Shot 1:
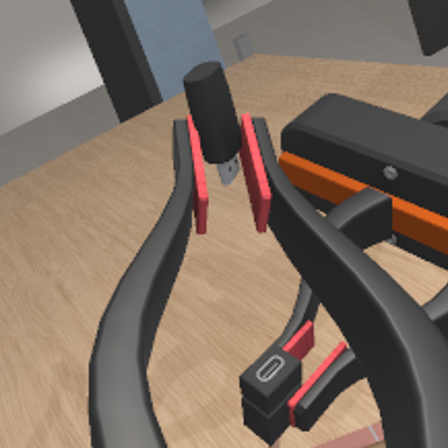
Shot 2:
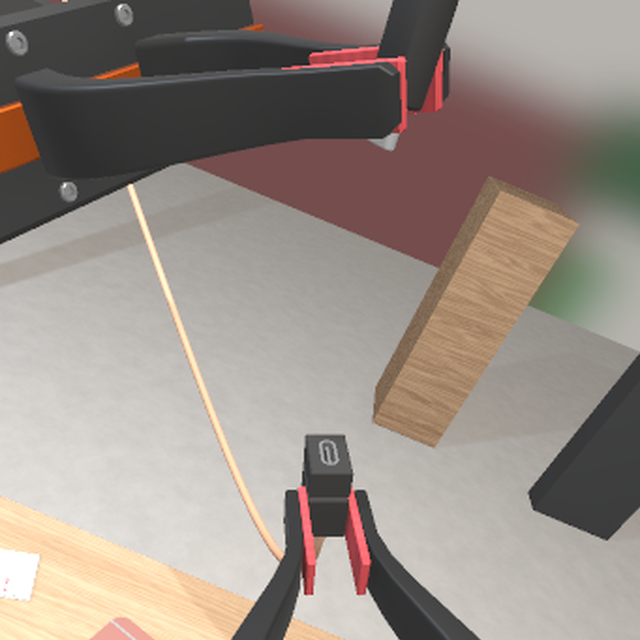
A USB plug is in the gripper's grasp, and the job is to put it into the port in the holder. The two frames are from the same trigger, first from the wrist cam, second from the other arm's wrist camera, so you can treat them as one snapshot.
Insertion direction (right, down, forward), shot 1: [0.15, 0.87, 0.47]

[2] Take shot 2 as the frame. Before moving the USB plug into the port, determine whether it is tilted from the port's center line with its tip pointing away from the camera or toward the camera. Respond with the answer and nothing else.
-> Toward

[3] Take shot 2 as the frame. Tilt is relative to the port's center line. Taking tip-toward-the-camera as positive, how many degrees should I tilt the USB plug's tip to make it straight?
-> -3 degrees
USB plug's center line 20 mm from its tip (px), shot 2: (420, 16)

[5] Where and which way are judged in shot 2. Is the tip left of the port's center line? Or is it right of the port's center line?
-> Right

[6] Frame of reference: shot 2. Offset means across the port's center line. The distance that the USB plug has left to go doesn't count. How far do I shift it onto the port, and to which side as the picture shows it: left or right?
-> 3 mm to the left
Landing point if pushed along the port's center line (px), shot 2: (341, 441)

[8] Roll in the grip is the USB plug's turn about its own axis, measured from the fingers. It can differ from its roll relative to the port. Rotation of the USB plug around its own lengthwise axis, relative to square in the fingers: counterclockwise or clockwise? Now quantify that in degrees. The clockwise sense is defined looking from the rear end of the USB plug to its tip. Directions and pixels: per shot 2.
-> Clockwise, 32°

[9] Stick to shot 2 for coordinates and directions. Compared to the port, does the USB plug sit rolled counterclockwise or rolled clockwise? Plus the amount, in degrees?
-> Counterclockwise, 19°

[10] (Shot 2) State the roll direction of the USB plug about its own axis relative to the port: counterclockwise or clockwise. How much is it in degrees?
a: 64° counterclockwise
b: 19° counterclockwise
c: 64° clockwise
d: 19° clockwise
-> b
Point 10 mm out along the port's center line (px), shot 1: (268, 344)
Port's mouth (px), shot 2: (328, 452)
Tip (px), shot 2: (379, 144)
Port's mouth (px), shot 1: (270, 368)

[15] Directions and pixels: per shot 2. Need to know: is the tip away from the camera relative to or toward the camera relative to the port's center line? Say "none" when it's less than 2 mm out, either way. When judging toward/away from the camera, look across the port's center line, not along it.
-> Away

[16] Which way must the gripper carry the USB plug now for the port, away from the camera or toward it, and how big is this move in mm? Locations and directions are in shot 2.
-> Toward the camera, 5 mm.
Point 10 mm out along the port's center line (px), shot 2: (332, 420)

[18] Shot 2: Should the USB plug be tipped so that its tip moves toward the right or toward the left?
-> Its tip should move toward the right.
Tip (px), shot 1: (231, 176)
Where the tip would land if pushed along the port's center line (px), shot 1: (249, 371)

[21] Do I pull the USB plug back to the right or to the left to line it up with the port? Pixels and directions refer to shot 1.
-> right
